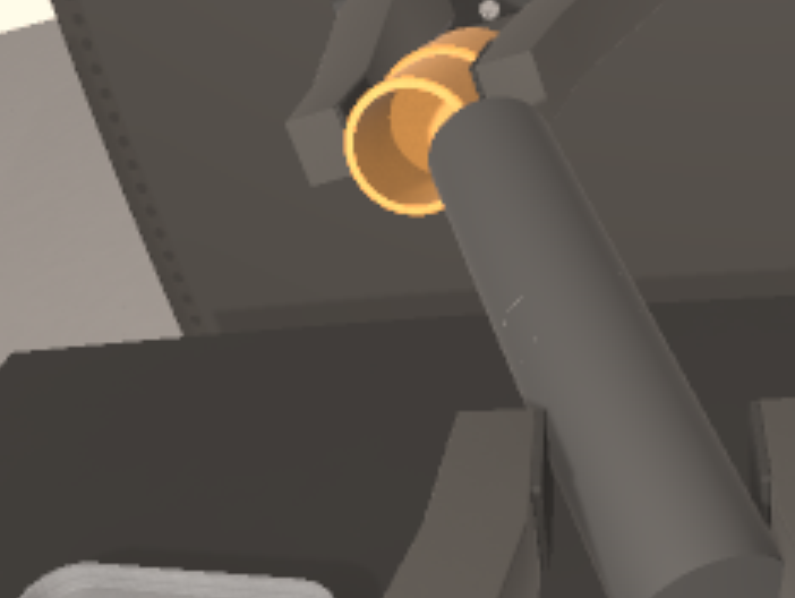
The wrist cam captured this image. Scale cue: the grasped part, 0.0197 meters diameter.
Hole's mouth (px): [410, 147]
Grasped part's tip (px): [489, 150]
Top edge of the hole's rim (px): [406, 87]
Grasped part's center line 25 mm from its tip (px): [535, 247]
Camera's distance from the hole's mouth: 21.6 cm
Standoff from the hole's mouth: 5.8 mm
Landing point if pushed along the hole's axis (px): [498, 141]
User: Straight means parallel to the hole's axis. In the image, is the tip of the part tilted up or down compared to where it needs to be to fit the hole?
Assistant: up
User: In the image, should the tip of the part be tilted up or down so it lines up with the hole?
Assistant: down
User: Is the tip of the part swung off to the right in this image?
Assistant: No.
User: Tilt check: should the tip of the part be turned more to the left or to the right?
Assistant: right
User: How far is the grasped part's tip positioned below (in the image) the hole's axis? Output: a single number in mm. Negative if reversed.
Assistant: -0.8
